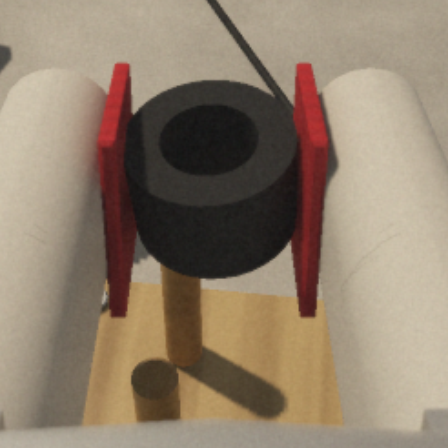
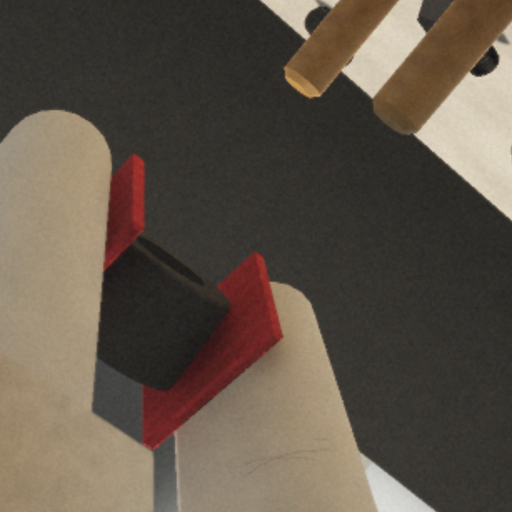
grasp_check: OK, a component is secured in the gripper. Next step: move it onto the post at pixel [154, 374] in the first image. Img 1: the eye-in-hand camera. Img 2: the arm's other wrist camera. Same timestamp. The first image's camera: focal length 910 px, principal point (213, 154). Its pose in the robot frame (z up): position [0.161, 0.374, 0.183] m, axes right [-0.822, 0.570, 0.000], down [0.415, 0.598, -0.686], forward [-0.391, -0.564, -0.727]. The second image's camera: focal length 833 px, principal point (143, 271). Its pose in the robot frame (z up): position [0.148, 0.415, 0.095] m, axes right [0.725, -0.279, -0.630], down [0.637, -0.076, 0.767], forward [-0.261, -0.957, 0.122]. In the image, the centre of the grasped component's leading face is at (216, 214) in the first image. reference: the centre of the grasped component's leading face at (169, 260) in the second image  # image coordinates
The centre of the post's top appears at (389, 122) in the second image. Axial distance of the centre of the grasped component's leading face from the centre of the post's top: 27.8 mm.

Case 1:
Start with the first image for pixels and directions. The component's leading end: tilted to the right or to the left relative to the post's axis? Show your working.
Leading end at (216, 214)
10 mm back along its center line: (210, 153)
If it were straight, that would be at (217, 153)
The difference has a component of 6.9 px to the left
At about 9.5 px/mm, that's 6.9 / 9.5 = 0.7 mm
Its back end leans asin(0.7 / 10) = 4° that way, so its leading end points to the right
Final answer: Right

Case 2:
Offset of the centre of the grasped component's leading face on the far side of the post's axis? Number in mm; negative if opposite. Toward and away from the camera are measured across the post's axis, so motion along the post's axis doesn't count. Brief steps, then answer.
The first image: leading end at (216, 214), post at (154, 374)
The second image: leading end at (169, 260), post at (389, 122)
Let g be the gap along the axis, d the offset away from the first image's camera, and s the offset to the right in the first image
s ≈ 8.4 mm
In the first image it looks 16.7 mm out along the axis: 0.5 g + 0.86 d - 0.06 s = 16.7
In the second image it looks 27.4 mm out along the axis: 0.98 g + 0.18 d - 0.07 s = 27.4
Solving: g = 27.9 mm, d = 3.8 mm
Final answer: +3.8

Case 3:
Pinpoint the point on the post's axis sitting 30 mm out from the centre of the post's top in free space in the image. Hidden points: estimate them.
(141, 232)

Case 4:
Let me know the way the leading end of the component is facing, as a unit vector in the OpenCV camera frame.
[0.07, 0.69, 0.72]

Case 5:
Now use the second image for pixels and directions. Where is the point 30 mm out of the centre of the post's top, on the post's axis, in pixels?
(218, 325)

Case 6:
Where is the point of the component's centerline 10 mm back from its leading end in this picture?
(121, 327)

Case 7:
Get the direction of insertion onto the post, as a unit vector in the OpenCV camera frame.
[0.63, -0.77, -0.12]

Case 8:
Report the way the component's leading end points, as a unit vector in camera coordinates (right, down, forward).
[0.57, -0.81, -0.15]

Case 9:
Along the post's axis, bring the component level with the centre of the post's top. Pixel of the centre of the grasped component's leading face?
(324, 71)

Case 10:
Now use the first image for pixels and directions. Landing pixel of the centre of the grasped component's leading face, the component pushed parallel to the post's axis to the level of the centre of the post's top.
(216, 345)

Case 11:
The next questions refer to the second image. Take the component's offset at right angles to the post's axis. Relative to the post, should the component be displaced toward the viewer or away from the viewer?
Toward the viewer

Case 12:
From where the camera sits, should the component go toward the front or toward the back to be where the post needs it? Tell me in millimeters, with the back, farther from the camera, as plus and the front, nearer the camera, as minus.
-0.7 mm

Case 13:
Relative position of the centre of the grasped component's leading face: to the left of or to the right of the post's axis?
Left

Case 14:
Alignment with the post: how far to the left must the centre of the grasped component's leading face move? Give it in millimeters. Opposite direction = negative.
-9.2
